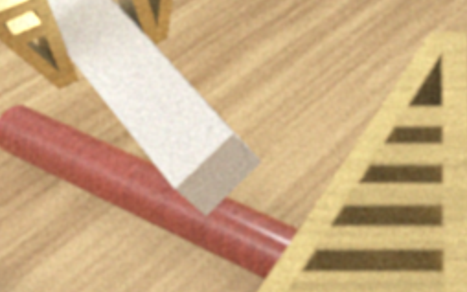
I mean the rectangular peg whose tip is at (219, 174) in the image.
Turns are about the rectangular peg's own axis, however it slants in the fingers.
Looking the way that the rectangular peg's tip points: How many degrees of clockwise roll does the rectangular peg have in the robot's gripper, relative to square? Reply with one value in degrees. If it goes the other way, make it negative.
21.5
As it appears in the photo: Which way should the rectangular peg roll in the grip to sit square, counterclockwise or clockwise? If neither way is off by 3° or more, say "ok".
Clockwise
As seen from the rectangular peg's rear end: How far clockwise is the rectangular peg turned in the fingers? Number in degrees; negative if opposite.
21.5
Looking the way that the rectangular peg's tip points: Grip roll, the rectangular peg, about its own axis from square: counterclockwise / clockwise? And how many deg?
21.5° clockwise
